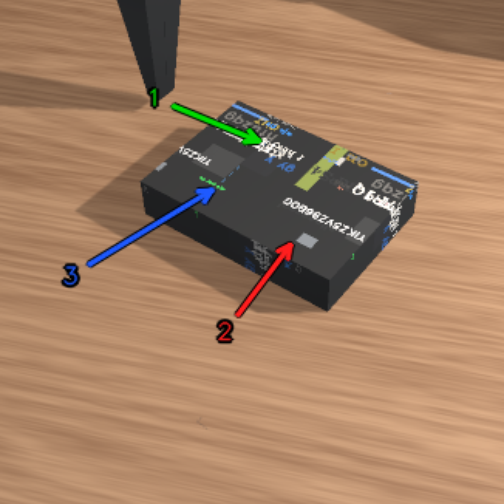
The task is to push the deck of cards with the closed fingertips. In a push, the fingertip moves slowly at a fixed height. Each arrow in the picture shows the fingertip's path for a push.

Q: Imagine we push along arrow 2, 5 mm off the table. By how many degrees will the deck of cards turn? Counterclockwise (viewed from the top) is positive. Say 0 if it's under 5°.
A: 12
